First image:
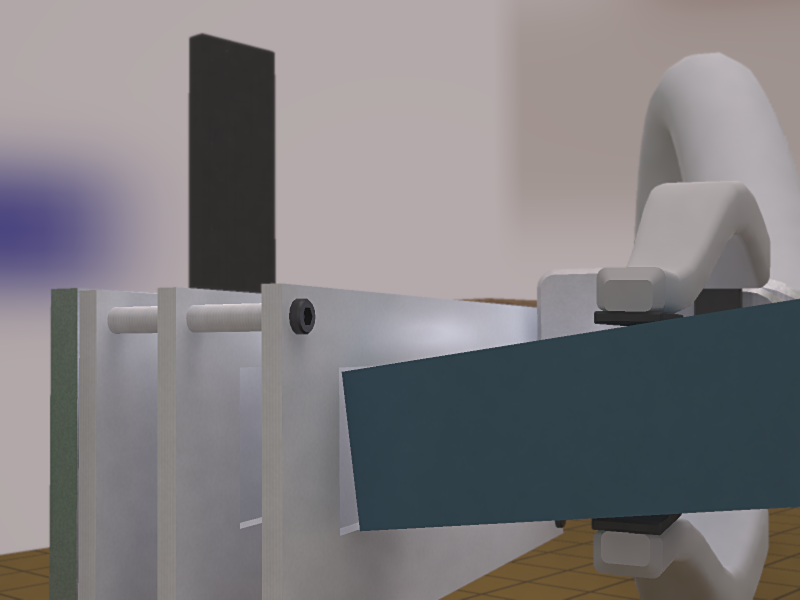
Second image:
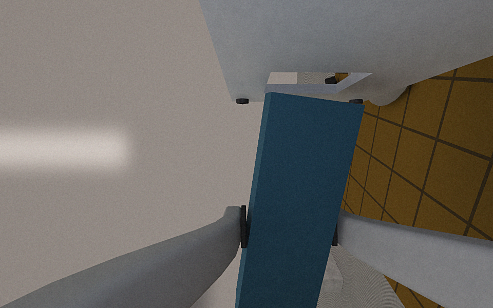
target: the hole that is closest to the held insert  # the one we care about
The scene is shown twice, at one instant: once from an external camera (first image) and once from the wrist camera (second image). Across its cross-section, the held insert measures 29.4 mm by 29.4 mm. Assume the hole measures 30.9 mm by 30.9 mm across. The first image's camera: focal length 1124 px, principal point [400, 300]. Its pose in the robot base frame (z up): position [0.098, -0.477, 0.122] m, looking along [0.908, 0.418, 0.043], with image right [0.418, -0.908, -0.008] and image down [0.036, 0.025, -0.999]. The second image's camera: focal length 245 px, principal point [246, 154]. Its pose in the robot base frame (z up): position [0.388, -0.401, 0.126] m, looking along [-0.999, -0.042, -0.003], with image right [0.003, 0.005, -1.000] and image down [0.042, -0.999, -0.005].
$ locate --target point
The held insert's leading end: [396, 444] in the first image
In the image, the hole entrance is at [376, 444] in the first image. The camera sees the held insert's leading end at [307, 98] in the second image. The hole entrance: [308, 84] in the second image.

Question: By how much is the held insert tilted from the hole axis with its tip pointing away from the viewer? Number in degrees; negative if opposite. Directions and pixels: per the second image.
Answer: -9

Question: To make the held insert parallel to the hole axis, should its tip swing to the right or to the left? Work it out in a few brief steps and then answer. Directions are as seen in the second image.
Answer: Tip at [307, 98]
50 mm back along its center line: [284, 221]
If it were straight, that would be at [305, 232]
The difference has a component of 22.1 px to the left
At about 2.59 px/mm, that's 22.1 / 2.59 = 8.5 mm
Its rear end leans asin(8.5 / 50) = 10° that way, so its tip points to the right
Answer: Left

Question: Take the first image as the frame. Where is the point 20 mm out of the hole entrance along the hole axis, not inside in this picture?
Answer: [471, 447]

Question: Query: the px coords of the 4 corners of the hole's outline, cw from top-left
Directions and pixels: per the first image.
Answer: [339, 367], [407, 364], [409, 512], [340, 535]

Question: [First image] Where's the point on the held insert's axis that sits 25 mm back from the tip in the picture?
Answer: [507, 432]

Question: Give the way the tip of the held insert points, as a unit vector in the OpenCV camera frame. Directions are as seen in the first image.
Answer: [-0.81, 0.16, 0.57]

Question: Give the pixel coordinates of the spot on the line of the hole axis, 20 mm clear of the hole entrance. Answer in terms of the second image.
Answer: [308, 139]

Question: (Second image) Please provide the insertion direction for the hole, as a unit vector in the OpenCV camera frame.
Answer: [0.00, -1.00, -0.04]

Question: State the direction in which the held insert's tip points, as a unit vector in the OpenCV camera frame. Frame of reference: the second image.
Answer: [0.13, -0.96, -0.22]

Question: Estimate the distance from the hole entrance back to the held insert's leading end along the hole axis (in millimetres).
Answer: 4.8

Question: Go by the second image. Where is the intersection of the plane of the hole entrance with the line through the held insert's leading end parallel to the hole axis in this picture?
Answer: [307, 85]

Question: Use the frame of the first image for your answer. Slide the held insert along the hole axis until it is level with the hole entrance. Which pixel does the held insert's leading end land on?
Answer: [375, 443]

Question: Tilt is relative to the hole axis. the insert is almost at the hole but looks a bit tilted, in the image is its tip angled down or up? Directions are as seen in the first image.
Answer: its tip is angled down.
